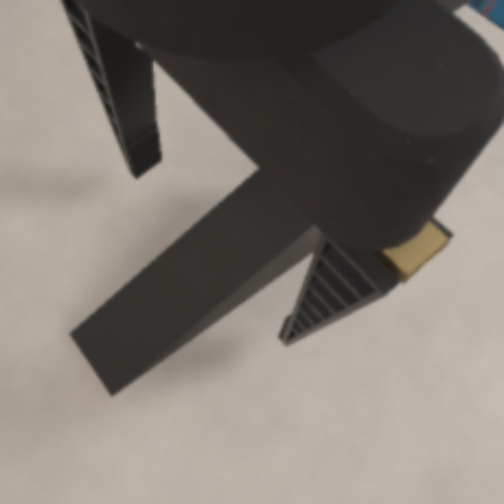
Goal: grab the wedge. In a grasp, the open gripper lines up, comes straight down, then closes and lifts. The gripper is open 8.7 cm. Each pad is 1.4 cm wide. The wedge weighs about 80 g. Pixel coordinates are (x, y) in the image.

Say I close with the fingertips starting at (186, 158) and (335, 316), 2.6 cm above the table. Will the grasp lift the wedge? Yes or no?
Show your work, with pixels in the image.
Way in: clear.
The fingers overlap it by 1.3 cm from their tips.
Width at the pads: 3.1 cm
Once gripped, the pads press on it head-on.
Weight: about 80 g
Center of mass: (235, 252), 0.9 cm horizontally from the middle of where it's gripped
The pads can hold that.
Answer: Yes
